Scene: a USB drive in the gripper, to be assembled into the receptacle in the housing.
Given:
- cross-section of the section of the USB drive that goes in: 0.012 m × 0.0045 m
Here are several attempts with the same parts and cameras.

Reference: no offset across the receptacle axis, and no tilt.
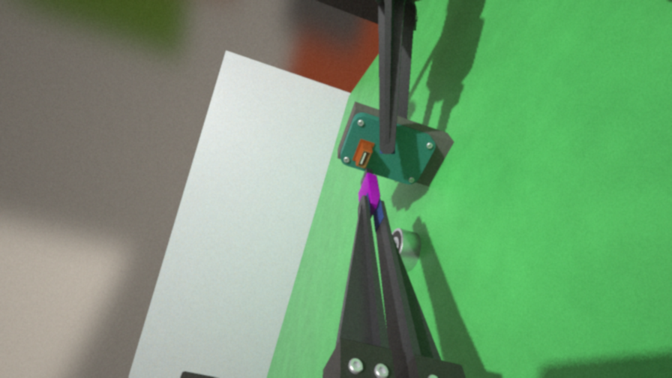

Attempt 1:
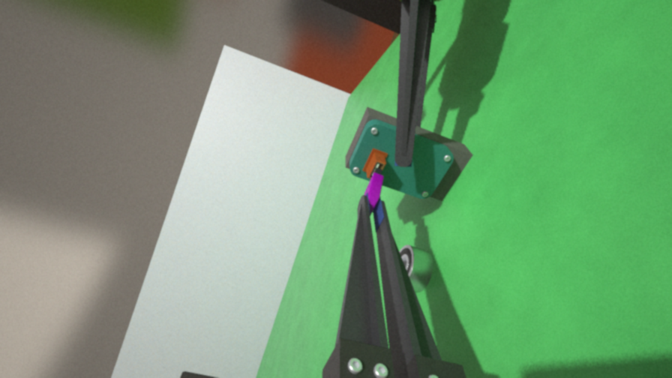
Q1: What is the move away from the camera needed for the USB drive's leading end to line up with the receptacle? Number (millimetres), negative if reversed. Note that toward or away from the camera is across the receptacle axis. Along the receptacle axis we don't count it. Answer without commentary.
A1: -1.6

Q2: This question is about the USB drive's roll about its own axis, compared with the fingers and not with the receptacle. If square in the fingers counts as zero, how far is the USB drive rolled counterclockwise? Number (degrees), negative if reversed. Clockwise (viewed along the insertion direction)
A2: 0

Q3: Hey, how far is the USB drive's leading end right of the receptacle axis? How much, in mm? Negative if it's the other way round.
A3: -0.8

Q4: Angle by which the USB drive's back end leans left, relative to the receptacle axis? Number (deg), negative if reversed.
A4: 11

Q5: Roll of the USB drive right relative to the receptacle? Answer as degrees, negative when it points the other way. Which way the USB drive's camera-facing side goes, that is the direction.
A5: -2
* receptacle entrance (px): (376, 170)
